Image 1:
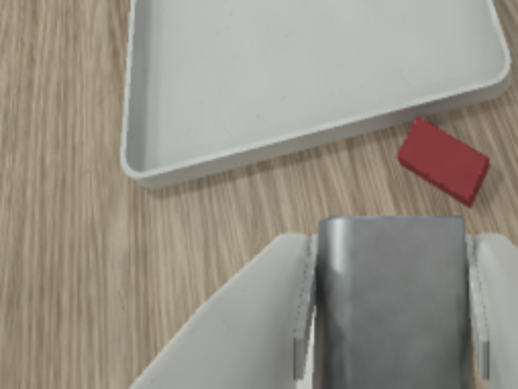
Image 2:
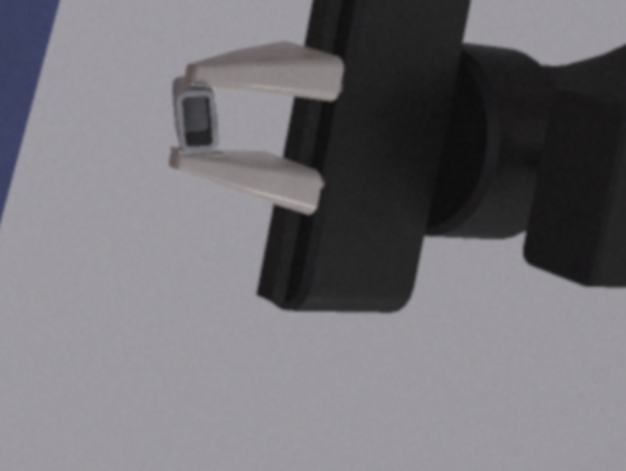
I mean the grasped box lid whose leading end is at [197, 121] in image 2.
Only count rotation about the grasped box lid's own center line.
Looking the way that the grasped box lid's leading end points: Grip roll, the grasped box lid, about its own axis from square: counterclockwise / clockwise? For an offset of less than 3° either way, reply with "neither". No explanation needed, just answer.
clockwise
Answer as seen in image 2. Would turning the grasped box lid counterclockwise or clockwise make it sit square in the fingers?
clockwise
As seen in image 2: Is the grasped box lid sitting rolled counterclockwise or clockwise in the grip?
counterclockwise
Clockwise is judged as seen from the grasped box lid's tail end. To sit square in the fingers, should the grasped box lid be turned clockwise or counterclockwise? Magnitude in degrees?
counterclockwise, 15°
